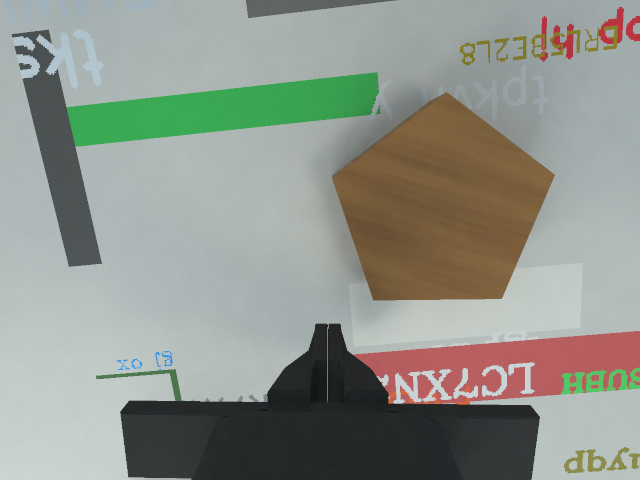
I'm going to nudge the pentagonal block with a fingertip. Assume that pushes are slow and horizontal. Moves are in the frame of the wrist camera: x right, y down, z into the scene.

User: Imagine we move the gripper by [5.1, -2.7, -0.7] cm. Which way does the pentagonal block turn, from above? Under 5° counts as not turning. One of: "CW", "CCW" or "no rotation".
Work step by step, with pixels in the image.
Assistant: The push goes from [327, 352] to [460, 287].
In the image, it goes mostly right.
The center of mass is at [433, 208]. Projected to the push's height, it's at [437, 210].
The push's line passes below the center of mass.
Pushing right, below the center of mass, turns it counterclockwise.
Answer: CCW

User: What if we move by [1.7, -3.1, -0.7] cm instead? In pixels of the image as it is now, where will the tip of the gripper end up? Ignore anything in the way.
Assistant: [373, 276]

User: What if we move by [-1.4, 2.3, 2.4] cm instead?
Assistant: [297, 388]

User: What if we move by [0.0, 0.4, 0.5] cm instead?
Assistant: [327, 357]
